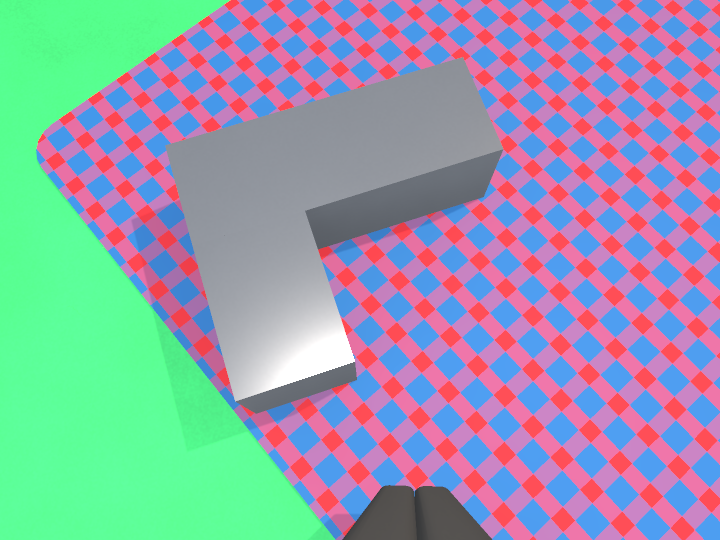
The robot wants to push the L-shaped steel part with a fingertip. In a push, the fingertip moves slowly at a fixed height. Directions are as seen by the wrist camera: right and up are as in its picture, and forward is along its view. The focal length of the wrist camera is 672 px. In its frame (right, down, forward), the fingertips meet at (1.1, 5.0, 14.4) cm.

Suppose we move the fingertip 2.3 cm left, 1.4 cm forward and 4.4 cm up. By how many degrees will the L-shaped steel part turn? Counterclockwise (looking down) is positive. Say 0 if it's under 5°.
-13
